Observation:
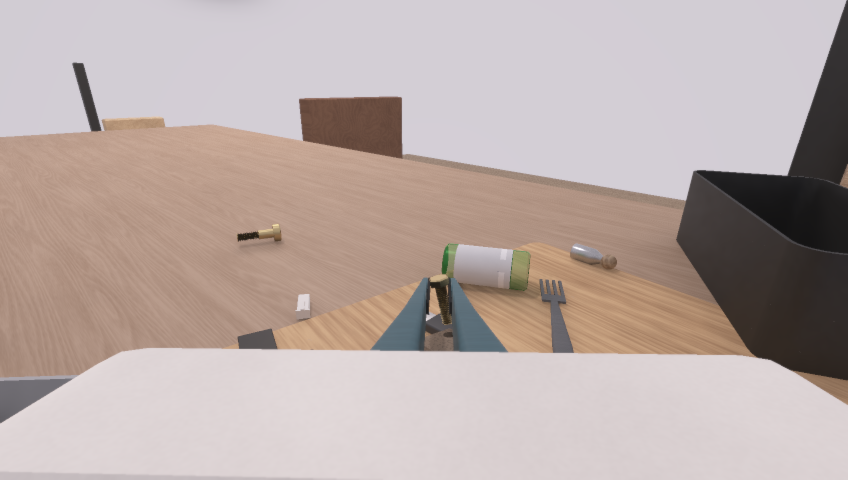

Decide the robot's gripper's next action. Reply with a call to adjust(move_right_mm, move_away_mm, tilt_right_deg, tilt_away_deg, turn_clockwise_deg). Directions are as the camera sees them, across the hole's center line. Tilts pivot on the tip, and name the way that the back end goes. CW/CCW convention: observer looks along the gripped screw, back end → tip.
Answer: adjust(0.2, -4.7, 9, 0, 0)
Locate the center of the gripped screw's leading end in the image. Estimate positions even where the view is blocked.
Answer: (448, 322)
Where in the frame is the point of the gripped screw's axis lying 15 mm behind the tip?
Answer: (441, 290)
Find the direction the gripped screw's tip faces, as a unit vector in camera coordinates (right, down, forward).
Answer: [0.21, 0.96, 0.20]
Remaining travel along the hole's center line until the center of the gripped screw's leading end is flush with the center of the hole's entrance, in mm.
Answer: 3.5 mm
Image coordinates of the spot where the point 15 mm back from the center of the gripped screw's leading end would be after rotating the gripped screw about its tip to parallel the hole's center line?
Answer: (446, 289)
